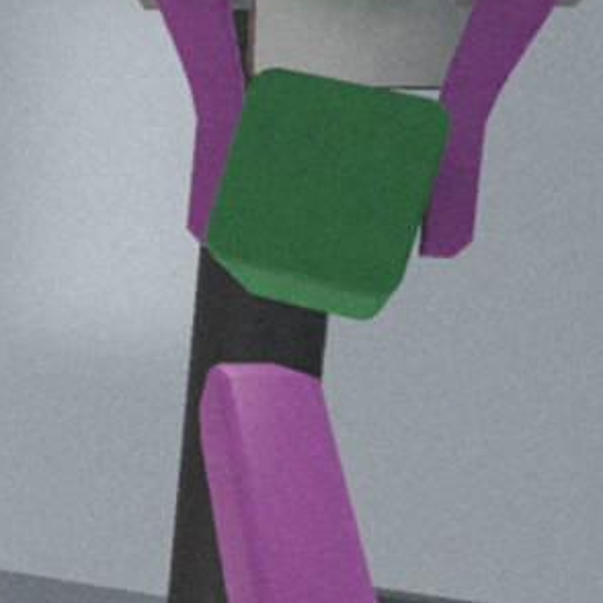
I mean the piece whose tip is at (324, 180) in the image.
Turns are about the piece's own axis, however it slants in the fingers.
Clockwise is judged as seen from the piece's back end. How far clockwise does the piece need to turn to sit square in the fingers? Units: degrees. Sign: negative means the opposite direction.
11
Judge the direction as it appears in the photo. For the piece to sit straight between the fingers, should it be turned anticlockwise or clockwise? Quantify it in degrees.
11 deg anticlockwise
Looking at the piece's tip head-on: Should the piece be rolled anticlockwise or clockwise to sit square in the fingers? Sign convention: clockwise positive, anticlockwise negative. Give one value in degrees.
-11
